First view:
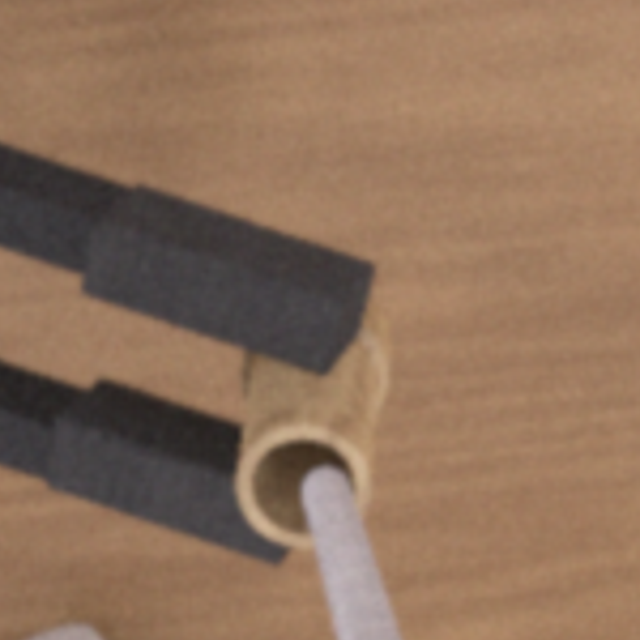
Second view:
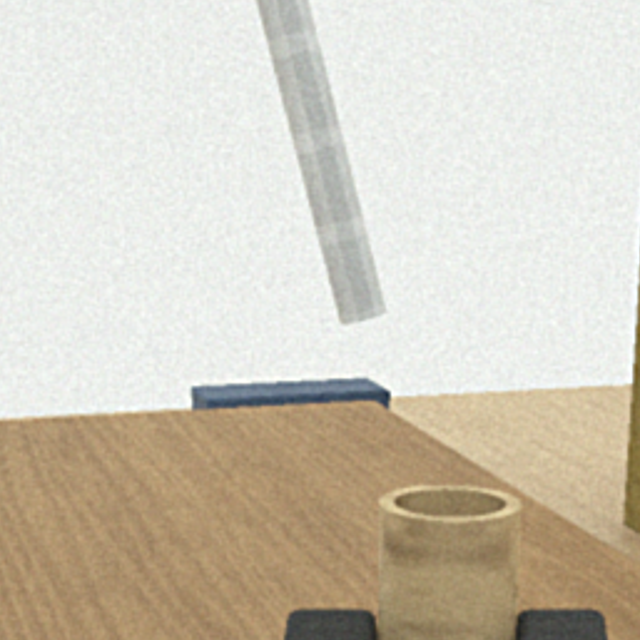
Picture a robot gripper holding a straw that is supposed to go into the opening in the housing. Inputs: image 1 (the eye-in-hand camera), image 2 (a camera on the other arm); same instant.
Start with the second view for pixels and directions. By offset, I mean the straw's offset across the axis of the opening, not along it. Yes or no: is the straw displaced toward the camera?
No
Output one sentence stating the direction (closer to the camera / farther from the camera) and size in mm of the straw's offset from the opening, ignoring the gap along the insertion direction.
The straw is 1.3 mm farther from the camera.
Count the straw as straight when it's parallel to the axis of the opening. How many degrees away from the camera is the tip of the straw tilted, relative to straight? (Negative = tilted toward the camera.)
-2.5°
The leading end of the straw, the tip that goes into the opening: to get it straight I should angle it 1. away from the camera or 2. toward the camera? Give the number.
1
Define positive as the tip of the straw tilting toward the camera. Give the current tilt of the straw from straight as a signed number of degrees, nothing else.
2.5
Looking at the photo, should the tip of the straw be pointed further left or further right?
It should be pointed further left.
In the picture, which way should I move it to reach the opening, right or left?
right
